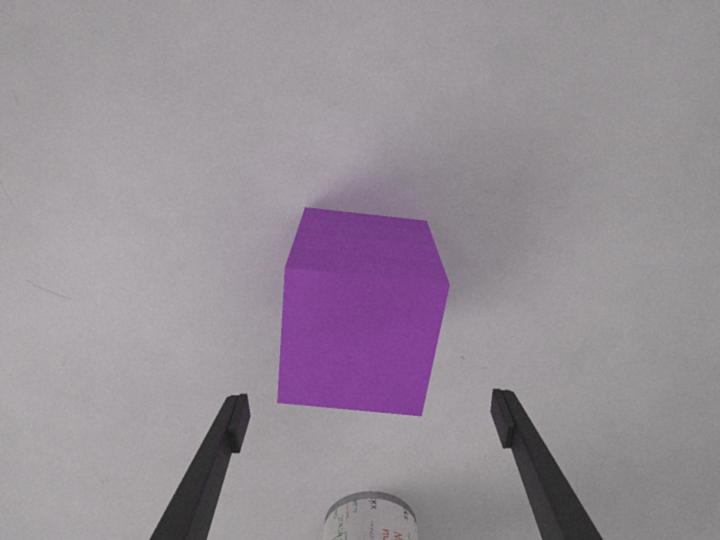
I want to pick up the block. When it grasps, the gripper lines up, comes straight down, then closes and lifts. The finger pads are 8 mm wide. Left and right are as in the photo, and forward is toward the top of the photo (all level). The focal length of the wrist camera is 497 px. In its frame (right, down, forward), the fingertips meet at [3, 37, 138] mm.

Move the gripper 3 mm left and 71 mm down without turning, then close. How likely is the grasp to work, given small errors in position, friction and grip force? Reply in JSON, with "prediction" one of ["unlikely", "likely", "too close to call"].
{"prediction": "likely"}

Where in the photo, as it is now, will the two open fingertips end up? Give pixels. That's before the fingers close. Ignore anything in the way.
[279, 288] and [443, 284]

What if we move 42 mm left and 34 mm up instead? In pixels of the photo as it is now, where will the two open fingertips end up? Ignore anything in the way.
[25, 506] and [332, 502]

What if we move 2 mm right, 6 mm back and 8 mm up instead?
[252, 443] and [502, 438]
